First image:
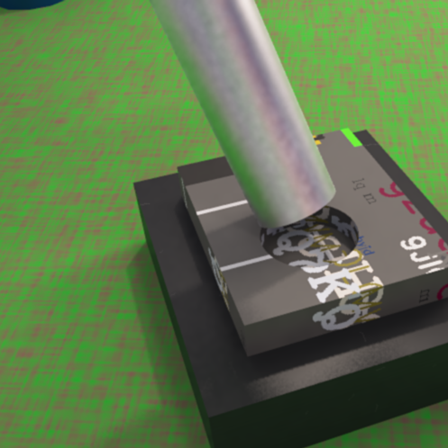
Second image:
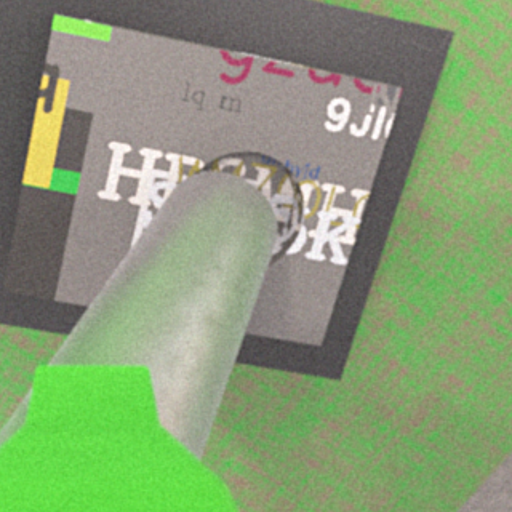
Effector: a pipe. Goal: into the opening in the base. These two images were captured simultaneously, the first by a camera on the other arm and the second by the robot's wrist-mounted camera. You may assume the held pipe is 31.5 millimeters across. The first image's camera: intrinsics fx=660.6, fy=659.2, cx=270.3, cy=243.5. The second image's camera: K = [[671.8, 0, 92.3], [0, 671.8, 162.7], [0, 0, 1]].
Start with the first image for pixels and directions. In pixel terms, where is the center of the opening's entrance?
(309, 233)

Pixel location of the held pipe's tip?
(296, 206)

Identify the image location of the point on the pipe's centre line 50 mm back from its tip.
(239, 81)

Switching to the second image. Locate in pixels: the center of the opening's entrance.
(241, 213)

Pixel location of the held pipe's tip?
(219, 224)

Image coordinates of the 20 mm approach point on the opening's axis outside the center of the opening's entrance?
(261, 238)

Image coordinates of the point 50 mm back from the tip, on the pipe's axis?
(162, 333)

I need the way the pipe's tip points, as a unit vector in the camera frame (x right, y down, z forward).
[0.40, -0.38, 0.83]

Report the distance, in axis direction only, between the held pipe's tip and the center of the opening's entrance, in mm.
7.9 mm

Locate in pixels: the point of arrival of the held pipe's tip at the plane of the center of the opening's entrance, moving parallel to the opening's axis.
(212, 215)

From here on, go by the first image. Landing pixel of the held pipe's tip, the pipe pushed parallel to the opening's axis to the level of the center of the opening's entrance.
(296, 222)

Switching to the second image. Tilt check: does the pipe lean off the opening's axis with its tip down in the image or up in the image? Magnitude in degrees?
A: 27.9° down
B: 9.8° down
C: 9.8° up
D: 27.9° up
C

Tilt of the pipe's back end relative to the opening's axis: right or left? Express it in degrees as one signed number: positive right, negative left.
-25.9

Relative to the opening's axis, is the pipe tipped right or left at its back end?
Left

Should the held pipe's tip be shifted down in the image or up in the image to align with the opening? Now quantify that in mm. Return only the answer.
Up, 0.2 mm

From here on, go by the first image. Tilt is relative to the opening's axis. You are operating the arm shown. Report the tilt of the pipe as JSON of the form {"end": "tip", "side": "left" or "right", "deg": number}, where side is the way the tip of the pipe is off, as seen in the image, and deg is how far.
{"end": "tip", "side": "right", "deg": 22.1}

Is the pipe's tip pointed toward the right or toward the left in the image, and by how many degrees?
Toward the right, 22.1°
